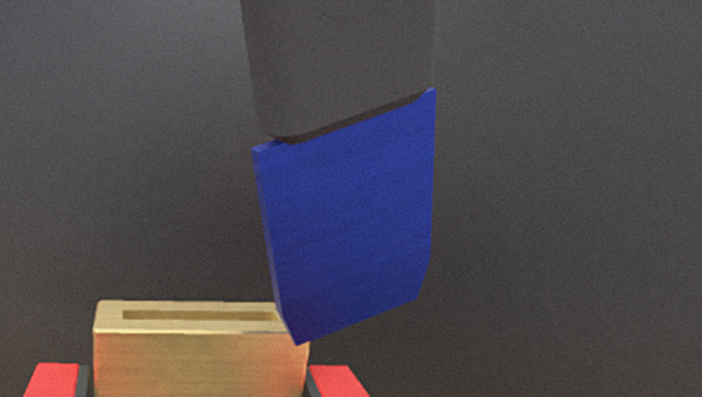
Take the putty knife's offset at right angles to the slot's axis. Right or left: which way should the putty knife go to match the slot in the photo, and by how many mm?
Left, 28.5 mm

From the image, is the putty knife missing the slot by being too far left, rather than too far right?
No

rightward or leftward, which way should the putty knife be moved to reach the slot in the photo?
leftward

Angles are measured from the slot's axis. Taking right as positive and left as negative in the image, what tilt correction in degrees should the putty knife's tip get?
-12.3°

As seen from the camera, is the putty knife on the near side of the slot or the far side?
near

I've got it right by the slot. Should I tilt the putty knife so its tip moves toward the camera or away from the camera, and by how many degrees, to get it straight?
Tip toward the camera, 16.1°

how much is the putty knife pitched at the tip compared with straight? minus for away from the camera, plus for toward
-16.1°

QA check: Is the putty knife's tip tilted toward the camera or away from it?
The tip is tilted 16.1° away from the camera.

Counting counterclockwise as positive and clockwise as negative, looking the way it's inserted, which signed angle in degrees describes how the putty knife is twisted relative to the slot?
13.1°

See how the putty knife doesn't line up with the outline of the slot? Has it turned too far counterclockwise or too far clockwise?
counterclockwise

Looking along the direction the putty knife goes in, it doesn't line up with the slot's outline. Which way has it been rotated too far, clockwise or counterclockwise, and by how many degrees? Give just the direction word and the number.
counterclockwise 13.1
